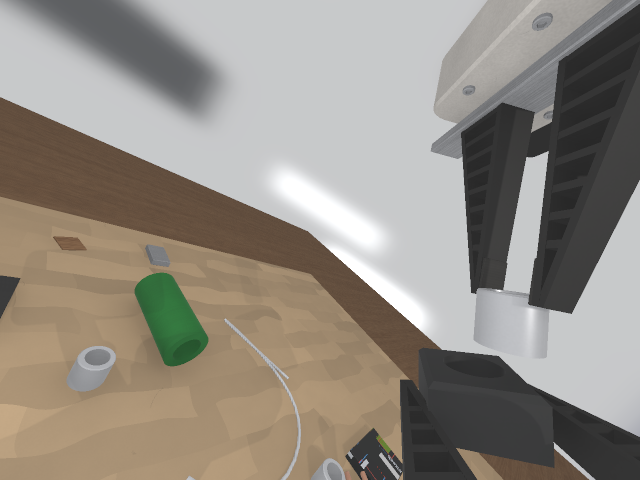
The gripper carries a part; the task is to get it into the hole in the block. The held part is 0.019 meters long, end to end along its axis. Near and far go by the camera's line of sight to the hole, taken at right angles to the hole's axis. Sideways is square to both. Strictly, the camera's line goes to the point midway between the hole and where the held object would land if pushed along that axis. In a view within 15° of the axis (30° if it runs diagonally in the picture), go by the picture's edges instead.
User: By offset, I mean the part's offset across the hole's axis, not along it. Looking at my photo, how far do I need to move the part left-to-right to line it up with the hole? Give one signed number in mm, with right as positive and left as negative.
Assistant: -11.3 mm
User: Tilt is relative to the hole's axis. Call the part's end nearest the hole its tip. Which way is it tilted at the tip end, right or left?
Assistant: left
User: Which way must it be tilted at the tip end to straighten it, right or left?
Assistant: right
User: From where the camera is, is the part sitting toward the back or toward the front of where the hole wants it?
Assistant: front
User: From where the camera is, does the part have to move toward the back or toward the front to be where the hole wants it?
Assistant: back
